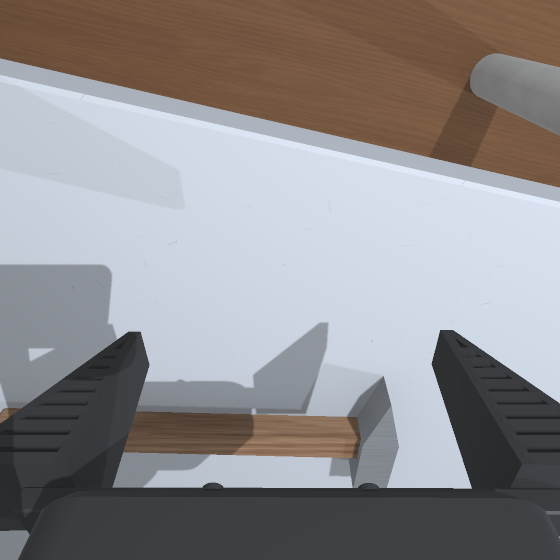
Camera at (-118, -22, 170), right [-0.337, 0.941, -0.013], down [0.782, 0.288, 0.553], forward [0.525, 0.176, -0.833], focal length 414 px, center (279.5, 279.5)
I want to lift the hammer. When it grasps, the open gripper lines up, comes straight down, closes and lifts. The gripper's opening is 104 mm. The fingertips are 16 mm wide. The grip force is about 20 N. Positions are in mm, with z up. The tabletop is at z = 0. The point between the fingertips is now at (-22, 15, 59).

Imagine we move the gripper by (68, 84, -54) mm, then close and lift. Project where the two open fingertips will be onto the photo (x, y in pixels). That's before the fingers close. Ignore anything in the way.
(294, 401) and (471, 401)

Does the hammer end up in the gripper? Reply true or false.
true

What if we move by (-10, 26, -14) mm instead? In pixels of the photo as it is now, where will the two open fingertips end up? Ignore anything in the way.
(227, 324) and (498, 323)

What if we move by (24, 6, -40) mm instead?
(173, 328) and (394, 327)
